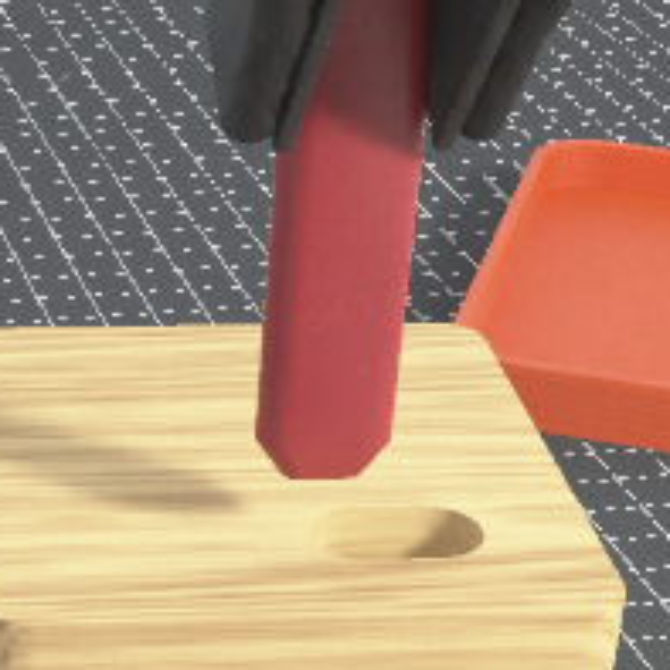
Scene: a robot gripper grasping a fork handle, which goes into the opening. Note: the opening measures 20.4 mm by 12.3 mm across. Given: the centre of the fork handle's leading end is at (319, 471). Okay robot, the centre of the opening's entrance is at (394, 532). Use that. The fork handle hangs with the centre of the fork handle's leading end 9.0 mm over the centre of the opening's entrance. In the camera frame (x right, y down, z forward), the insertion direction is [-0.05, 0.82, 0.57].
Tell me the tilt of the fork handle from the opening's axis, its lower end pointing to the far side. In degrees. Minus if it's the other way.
-1
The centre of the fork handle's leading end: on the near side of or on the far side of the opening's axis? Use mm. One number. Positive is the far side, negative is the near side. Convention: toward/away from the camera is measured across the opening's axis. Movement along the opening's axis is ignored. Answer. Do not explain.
-5
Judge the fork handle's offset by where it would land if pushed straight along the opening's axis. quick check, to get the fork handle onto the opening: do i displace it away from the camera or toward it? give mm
away from the camera, 5 mm
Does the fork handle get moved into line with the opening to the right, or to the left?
right
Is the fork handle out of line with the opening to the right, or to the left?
left
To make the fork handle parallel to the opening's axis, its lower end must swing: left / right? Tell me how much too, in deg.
0 degrees
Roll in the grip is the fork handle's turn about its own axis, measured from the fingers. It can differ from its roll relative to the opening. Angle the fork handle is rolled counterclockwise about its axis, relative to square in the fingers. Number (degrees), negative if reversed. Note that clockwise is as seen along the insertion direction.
0
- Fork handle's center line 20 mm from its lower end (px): (335, 295)
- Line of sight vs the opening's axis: 62 degrees
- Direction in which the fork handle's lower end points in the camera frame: [-0.05, 0.83, 0.56]
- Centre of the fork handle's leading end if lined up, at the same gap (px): (402, 459)
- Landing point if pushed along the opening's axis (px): (313, 544)
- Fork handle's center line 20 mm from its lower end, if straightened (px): (334, 296)
